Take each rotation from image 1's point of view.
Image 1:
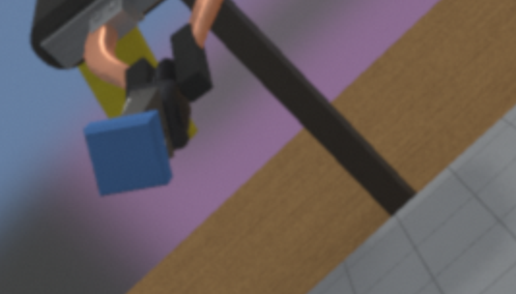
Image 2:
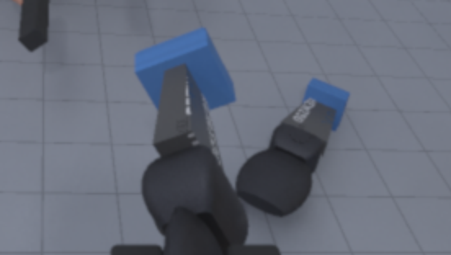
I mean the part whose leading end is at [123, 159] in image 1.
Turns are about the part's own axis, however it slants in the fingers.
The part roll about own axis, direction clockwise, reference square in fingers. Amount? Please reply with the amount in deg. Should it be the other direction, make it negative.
25.2
